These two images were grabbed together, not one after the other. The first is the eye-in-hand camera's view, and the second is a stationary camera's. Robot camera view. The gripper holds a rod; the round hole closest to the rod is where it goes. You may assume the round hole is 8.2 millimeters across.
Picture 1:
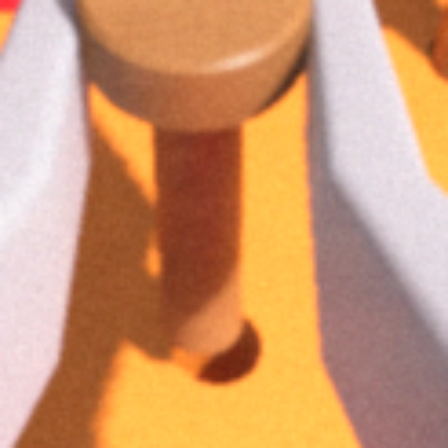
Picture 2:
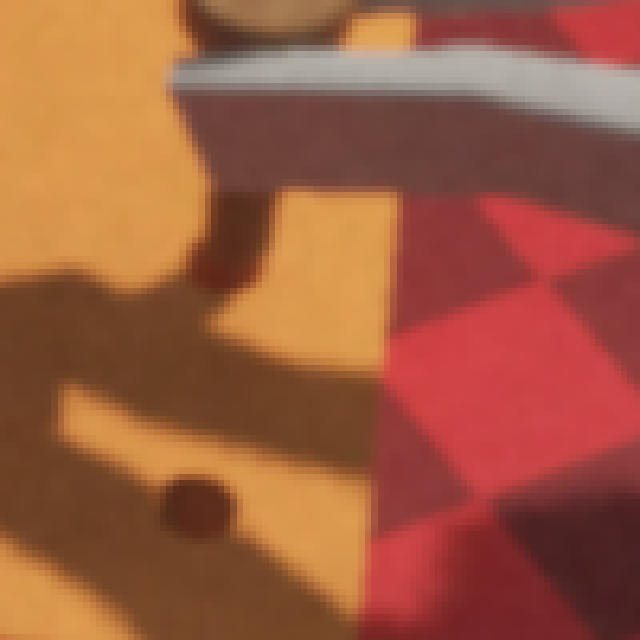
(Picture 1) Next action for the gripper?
Swing the rod's top 6° right, pivoting on its bottom. Shift the rod 1.6 mm right and 1.5 mm to the far side. Then slide it straight in.
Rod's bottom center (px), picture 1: [201, 319]
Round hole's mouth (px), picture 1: [216, 344]
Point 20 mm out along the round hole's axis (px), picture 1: [241, 210]
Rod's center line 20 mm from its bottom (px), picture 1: [198, 172]
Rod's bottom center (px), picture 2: [238, 239]
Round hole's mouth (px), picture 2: [223, 263]
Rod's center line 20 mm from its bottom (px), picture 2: [253, 108]
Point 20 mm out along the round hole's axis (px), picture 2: [248, 118]
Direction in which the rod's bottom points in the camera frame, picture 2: [0.01, 0.53, 0.85]
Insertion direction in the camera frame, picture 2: [-0.04, 0.61, 0.79]
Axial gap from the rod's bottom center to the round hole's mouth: 5.7 mm
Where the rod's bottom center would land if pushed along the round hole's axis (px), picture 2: [231, 280]
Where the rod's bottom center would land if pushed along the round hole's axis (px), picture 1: [195, 355]
